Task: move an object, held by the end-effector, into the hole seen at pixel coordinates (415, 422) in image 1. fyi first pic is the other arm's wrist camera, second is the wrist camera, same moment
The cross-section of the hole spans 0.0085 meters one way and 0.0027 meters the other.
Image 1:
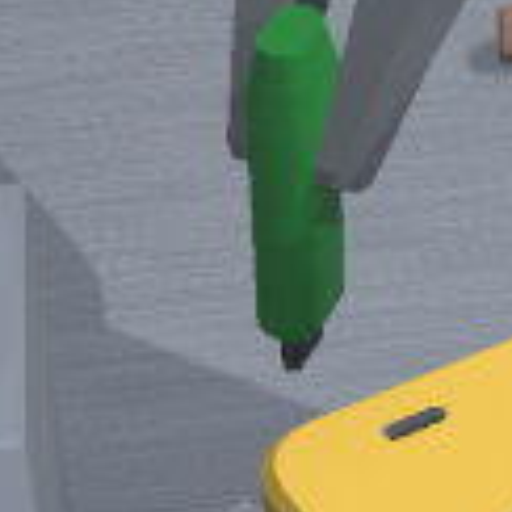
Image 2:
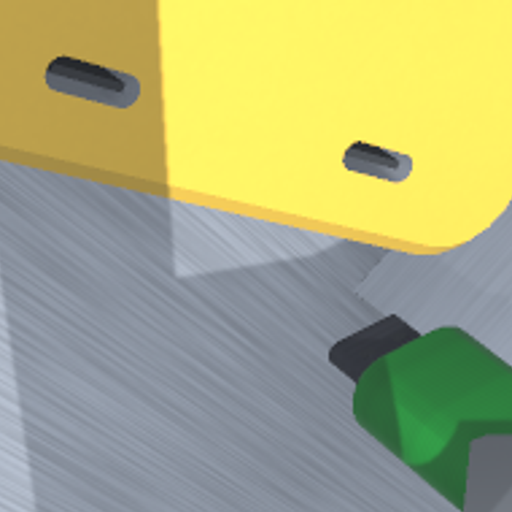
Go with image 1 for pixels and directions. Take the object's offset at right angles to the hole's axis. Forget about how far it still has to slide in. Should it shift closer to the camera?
Yes

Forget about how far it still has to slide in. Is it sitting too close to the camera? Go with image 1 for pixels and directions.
No

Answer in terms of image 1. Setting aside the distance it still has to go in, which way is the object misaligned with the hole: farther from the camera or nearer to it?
Farther

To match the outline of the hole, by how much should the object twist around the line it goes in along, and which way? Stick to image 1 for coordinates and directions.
Clockwise, 35°.

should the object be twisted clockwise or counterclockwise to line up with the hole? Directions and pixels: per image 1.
clockwise

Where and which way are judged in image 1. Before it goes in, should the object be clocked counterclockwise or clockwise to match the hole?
clockwise

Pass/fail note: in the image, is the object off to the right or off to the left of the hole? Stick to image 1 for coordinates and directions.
Off to the left

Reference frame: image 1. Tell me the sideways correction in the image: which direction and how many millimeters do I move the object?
Right, 13.2 mm
